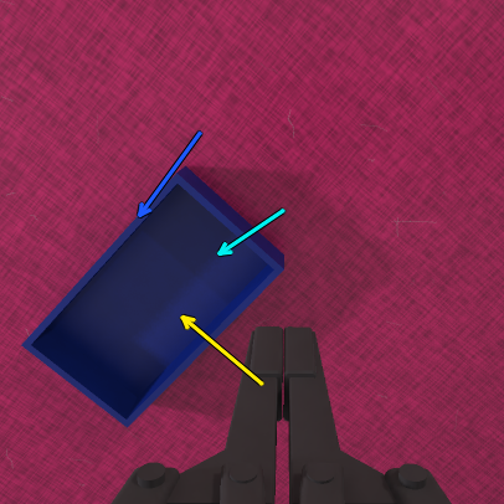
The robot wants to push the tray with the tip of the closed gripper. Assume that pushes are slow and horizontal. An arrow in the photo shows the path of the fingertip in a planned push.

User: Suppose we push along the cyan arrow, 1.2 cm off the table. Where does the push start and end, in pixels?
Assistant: From (283, 210) to (219, 253)

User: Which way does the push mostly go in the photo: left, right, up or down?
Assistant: left

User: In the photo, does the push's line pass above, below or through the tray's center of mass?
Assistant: Through it

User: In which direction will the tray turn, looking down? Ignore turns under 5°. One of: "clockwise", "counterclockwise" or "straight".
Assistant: straight
